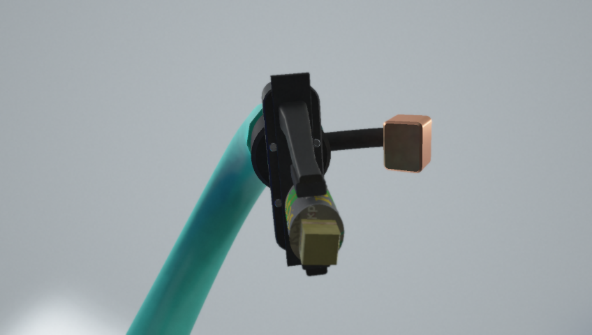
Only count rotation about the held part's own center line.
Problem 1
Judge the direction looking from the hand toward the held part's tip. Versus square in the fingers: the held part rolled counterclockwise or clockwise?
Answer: Counterclockwise
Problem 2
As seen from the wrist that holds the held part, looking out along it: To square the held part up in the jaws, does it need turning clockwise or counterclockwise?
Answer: Clockwise
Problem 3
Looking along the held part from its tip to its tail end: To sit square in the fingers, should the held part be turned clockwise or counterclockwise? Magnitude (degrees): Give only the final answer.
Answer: Counterclockwise, 8°
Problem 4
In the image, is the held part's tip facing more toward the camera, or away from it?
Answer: Toward
